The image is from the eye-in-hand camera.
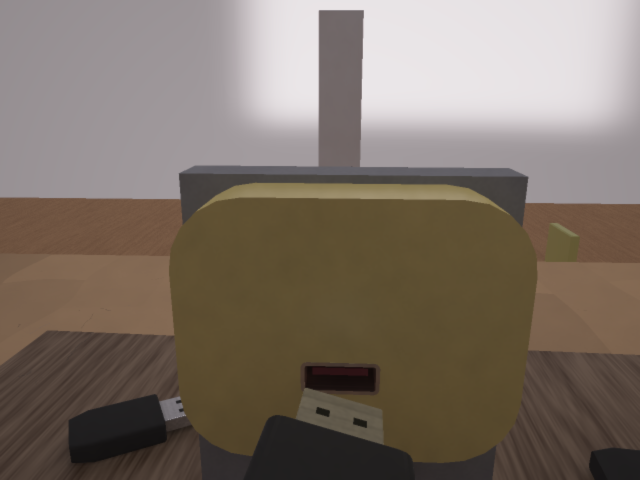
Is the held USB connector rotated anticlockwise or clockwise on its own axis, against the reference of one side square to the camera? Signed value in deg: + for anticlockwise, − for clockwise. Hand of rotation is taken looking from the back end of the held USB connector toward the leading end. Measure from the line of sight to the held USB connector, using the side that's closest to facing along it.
-8.0
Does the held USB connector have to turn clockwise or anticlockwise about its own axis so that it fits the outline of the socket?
anticlockwise
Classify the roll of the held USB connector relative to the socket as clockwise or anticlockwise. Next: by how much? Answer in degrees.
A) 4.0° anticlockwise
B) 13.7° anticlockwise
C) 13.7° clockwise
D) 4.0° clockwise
C
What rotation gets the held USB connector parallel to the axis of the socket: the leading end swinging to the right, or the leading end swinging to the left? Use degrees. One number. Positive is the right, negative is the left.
-3.2
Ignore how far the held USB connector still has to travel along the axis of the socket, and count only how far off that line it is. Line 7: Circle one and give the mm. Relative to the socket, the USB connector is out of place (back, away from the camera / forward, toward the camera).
Forward, toward the camera, 2 mm
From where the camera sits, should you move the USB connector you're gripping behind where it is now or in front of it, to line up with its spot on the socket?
Behind
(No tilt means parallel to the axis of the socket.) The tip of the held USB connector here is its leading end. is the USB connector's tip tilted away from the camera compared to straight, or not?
yes
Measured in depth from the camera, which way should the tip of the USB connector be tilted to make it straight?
Toward the camera
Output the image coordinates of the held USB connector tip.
[339, 411]
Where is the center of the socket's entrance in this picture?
[340, 378]
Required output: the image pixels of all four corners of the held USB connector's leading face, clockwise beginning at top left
[304, 386], [382, 409], [374, 435], [297, 413]
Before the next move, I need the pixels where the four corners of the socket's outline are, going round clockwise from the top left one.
[304, 365], [376, 367], [375, 391], [304, 389]
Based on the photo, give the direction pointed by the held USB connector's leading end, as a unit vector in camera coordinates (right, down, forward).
[0.10, -0.17, 0.98]
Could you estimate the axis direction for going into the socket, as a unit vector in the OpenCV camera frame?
[0.05, -0.28, 0.96]
